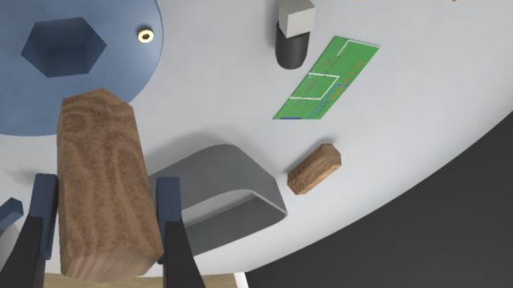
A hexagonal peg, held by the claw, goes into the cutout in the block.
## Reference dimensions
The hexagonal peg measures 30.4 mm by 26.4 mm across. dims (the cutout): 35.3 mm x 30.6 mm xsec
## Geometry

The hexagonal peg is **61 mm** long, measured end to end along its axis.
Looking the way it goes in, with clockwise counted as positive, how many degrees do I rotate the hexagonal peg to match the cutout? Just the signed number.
+13
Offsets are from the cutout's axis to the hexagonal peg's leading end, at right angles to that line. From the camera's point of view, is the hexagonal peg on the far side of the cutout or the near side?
The far side
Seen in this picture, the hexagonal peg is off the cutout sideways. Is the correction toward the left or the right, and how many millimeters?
Toward the left, 10.0 mm
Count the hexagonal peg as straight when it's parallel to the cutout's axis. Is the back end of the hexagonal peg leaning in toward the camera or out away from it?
toward
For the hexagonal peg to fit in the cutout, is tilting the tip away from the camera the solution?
No
